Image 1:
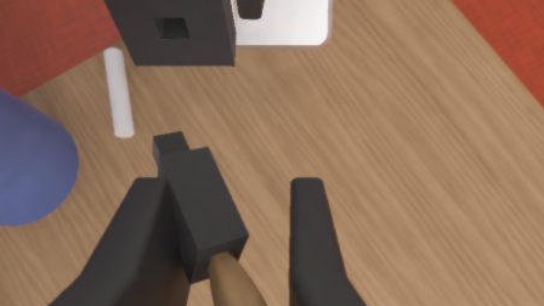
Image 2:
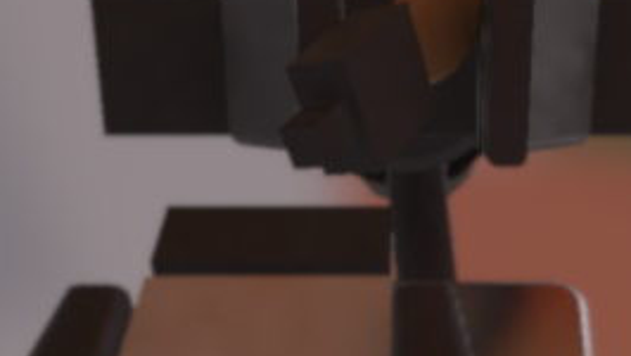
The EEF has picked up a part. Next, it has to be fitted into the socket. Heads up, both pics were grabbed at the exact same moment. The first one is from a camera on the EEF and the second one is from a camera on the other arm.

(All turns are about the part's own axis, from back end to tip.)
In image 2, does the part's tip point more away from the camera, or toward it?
toward

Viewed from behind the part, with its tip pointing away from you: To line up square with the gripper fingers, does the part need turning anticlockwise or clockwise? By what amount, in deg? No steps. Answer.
18° anticlockwise

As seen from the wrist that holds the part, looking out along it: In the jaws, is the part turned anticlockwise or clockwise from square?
clockwise

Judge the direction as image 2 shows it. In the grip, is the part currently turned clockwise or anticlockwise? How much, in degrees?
18° anticlockwise
